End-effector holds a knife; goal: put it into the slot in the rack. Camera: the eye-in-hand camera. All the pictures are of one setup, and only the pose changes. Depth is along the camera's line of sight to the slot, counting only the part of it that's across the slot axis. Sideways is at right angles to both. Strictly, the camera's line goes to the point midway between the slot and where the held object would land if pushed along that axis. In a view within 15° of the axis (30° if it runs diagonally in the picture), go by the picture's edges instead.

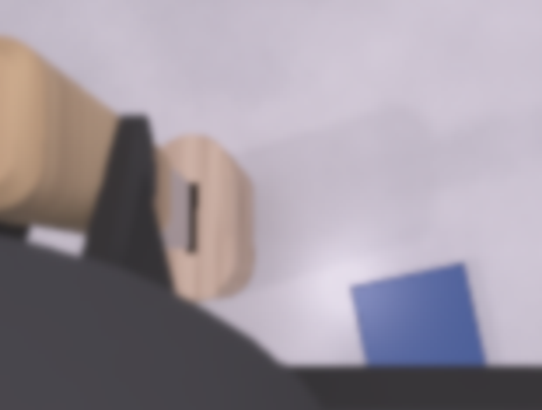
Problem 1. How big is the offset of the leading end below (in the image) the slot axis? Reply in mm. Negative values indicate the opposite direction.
0.0
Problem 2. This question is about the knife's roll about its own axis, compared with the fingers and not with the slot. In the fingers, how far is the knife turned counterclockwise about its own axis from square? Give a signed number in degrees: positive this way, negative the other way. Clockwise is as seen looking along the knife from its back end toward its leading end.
1

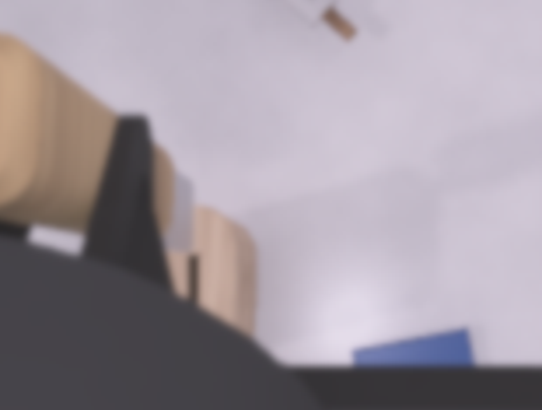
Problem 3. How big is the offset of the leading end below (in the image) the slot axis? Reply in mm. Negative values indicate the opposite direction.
-14.9
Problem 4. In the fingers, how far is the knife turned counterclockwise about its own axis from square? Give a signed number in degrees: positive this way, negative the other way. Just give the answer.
0

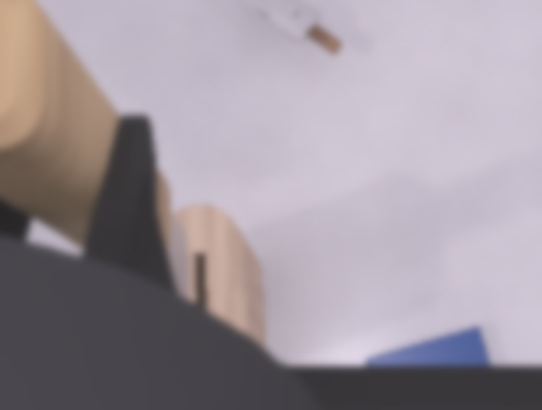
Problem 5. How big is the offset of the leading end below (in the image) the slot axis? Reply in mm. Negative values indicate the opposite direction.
-2.8
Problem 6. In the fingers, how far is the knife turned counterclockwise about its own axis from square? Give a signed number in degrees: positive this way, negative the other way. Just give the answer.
4

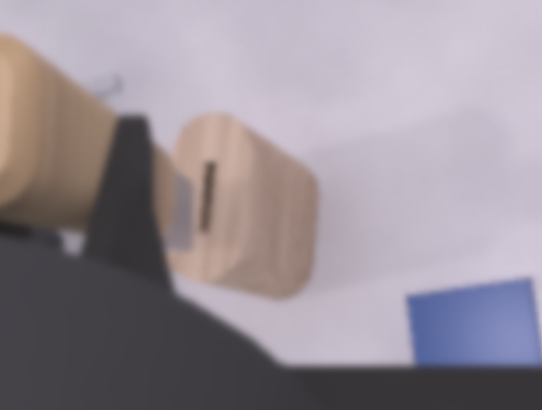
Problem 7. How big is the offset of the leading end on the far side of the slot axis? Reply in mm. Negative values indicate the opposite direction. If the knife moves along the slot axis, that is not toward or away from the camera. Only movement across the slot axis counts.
0.3
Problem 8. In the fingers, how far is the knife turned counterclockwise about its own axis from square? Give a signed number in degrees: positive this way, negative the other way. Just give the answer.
0

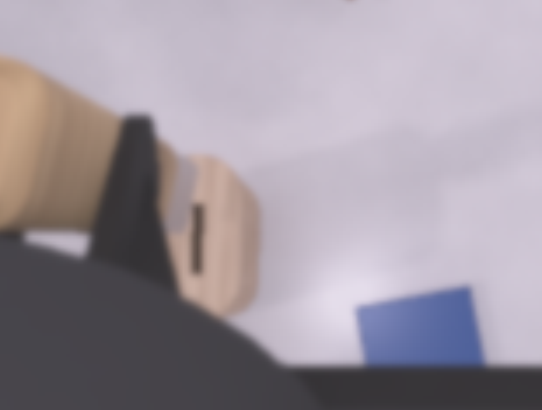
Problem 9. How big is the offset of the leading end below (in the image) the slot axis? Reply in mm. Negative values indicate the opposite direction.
-7.9
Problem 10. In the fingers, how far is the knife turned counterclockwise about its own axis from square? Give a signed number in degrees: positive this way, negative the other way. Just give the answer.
-12

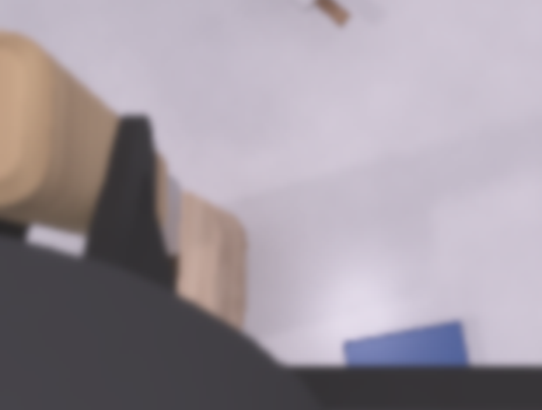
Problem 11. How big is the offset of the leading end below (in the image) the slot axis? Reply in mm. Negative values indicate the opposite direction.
-11.9
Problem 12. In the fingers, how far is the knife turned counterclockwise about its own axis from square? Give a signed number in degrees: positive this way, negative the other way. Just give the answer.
0

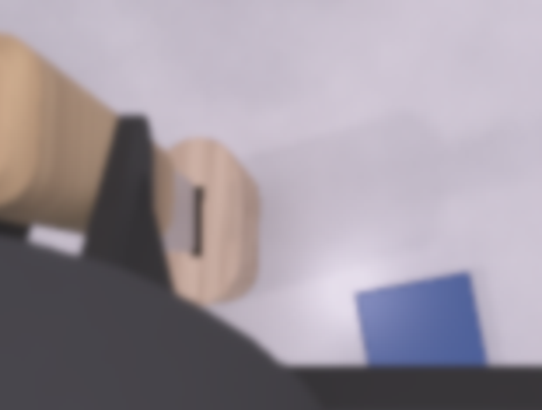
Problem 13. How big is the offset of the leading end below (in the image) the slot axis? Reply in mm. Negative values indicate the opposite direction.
0.0
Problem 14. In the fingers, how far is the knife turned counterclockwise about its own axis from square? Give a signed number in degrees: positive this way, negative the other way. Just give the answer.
0

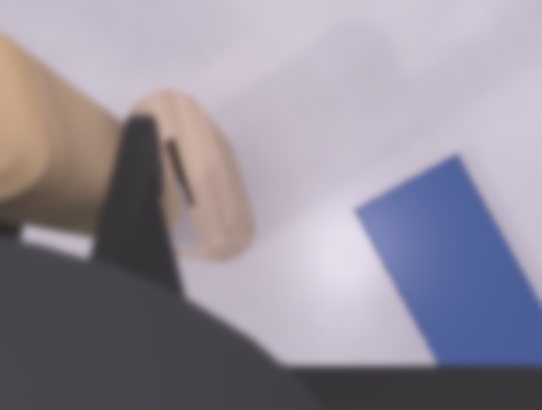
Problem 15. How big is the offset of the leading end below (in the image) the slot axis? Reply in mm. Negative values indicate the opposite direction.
10.1
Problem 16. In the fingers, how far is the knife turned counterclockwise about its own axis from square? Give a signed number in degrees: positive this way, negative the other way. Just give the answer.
21
